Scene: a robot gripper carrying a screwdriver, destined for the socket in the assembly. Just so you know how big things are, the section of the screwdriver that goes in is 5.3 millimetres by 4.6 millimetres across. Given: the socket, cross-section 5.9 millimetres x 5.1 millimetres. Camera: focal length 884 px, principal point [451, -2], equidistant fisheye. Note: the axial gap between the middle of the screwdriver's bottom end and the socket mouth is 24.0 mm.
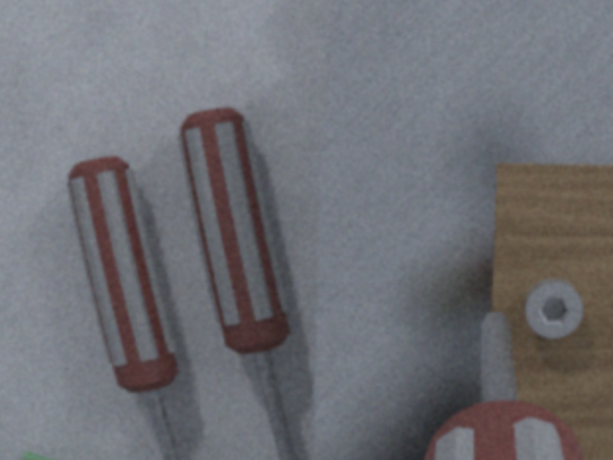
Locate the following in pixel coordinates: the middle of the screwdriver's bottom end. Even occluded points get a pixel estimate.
[495, 323]

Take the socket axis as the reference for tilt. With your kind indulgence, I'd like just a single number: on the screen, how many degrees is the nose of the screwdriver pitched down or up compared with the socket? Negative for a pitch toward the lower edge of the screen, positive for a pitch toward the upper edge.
+8°

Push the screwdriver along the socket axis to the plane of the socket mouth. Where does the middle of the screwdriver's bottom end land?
[495, 302]

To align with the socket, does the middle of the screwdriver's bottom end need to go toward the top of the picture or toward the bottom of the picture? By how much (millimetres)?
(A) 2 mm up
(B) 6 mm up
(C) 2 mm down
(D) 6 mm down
C

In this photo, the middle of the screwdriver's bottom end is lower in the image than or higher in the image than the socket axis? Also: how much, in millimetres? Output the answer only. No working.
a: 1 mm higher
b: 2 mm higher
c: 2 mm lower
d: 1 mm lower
b

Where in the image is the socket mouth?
[554, 310]

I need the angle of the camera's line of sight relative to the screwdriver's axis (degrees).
19

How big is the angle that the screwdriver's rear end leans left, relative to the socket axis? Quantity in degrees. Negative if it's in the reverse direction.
-1

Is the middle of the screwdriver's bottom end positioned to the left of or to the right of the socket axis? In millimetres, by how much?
13 mm left
